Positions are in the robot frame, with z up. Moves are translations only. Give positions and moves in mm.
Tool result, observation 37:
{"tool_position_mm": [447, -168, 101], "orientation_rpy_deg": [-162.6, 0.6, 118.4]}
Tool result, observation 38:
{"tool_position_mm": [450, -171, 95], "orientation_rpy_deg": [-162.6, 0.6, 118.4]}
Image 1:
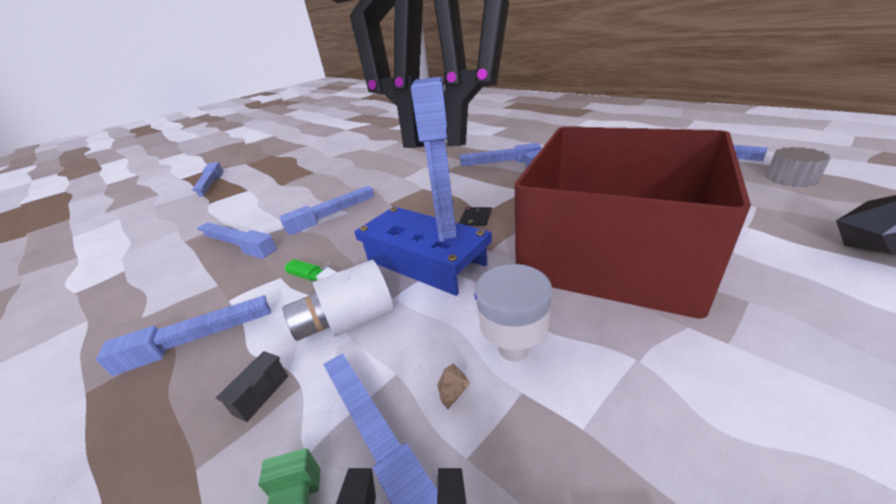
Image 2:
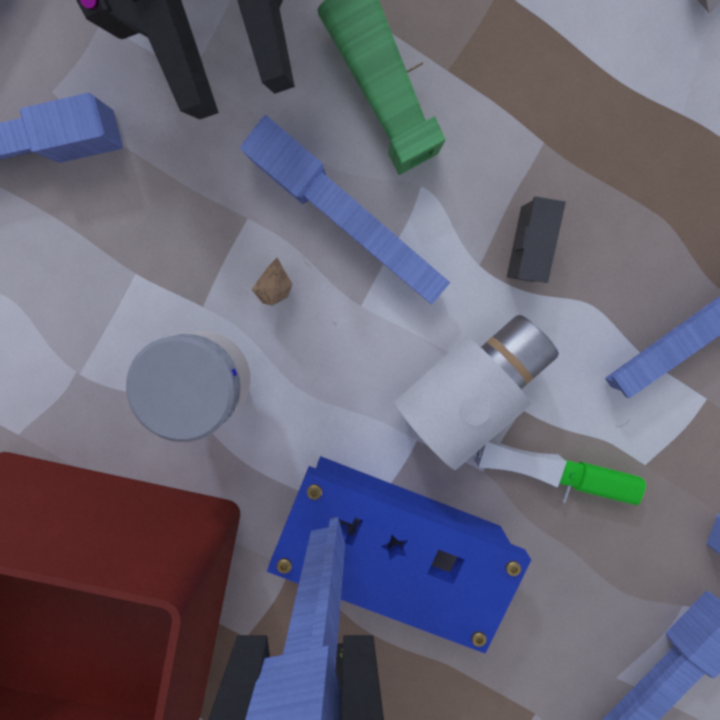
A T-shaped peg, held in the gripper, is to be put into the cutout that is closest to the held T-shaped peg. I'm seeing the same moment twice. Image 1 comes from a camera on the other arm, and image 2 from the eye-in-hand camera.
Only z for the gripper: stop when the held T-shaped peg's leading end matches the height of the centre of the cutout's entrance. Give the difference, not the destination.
[0, 0, -9]

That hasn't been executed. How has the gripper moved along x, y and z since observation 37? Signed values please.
[3, -3, -6]

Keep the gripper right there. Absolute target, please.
[450, -171, 95]
